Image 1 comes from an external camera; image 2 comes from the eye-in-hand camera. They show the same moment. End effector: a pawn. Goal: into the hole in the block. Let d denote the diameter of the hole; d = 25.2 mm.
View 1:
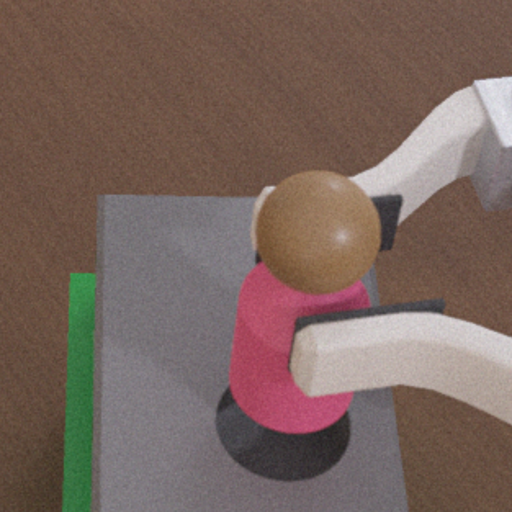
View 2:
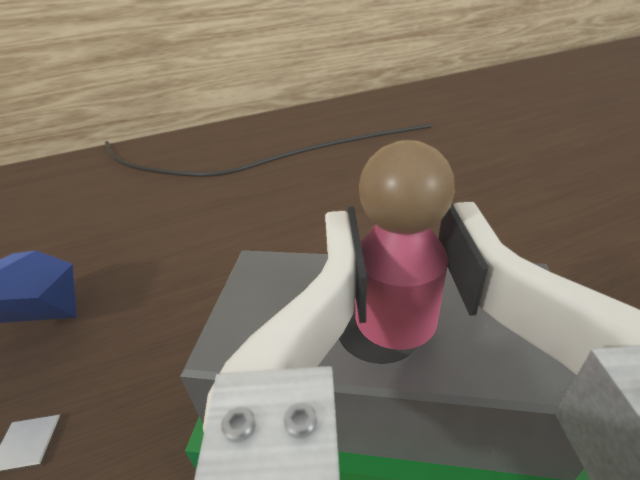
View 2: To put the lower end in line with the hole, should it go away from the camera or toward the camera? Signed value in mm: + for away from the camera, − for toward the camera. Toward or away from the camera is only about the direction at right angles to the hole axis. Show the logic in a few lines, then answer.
View 2: lower end at (395, 317), hole at (378, 327)
View 1: lower end at (290, 381), hole at (283, 422)
Let g be the gap along the axis, d the offset away from view 2's camera, and s the offset to the right in view 2
s ≈ 4.8 mm
In view 2 it looks 3.2 mm out along the axis: 0.65 g + 0.76 d - 0.02 s = 3.2
In view 1 it looks 0.1 mm across the axis (right is positive): -0.98 d - 0.18 s = 0.1
Solving: g = 6.2 mm, d = -1.0 mm
Answer: 1.0
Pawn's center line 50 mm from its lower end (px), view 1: (323, 200)
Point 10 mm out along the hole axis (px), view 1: (288, 391)
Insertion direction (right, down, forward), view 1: [-0.04, 0.68, 0.73]
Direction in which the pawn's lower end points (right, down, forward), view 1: [-0.04, 0.69, 0.73]
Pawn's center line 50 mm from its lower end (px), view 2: (408, 155)
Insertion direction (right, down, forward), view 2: [0.07, 0.80, 0.60]
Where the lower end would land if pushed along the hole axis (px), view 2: (394, 331)
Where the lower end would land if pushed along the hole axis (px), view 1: (287, 401)
